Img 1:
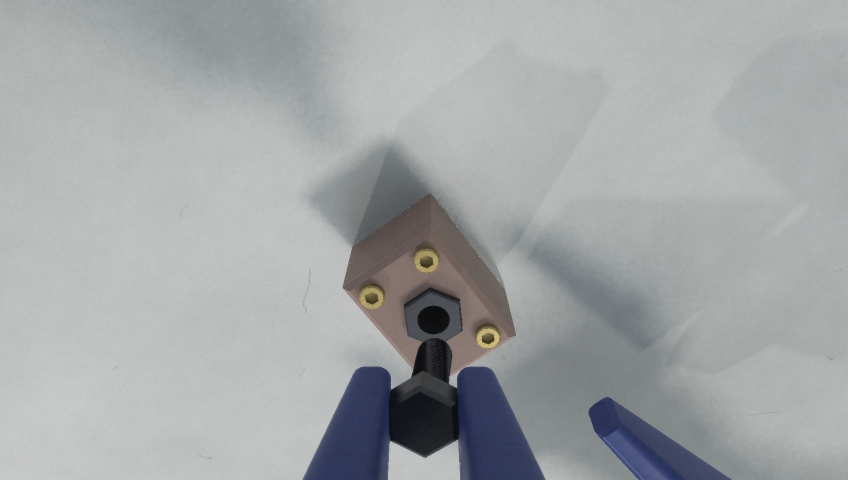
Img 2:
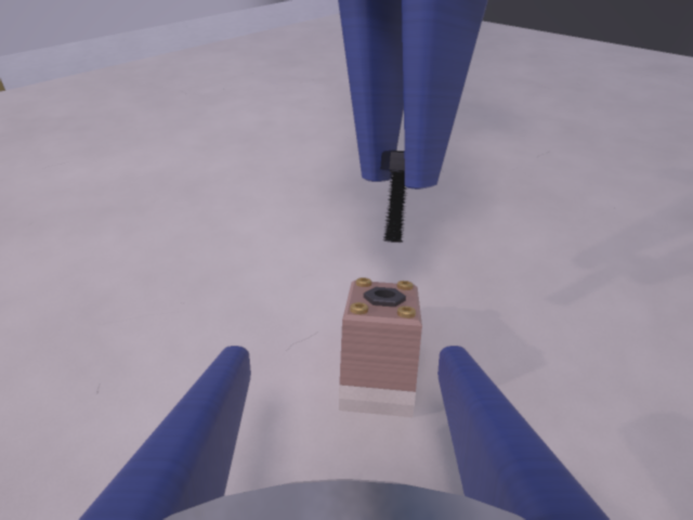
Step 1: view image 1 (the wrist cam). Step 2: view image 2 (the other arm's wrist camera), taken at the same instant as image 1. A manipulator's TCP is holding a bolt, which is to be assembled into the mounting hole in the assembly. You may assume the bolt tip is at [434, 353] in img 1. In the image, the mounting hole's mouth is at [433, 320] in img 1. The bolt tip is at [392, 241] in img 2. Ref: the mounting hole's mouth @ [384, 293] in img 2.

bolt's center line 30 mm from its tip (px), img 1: [423, 416]
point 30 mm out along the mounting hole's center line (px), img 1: [435, 388]
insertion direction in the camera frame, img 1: [0.00, -0.38, 0.93]
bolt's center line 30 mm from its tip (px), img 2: [400, 159]
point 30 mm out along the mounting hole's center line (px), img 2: [390, 216]
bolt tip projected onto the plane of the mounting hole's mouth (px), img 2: [389, 291]
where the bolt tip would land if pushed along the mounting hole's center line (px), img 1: [433, 311]

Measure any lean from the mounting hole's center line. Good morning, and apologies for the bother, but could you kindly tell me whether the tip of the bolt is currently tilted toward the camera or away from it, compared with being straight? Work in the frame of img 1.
Away

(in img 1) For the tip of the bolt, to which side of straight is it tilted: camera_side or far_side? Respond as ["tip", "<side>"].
["tip", "far_side"]

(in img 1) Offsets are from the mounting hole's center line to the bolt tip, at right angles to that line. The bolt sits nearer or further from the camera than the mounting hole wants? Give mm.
Nearer, 2.6 mm.

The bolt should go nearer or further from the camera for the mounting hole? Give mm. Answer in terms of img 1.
Further, 2.6 mm.

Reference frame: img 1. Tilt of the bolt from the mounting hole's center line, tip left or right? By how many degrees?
right, 4.6°

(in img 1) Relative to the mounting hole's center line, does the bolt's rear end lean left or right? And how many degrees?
left, 4.6°

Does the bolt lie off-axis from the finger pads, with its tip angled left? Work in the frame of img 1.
no
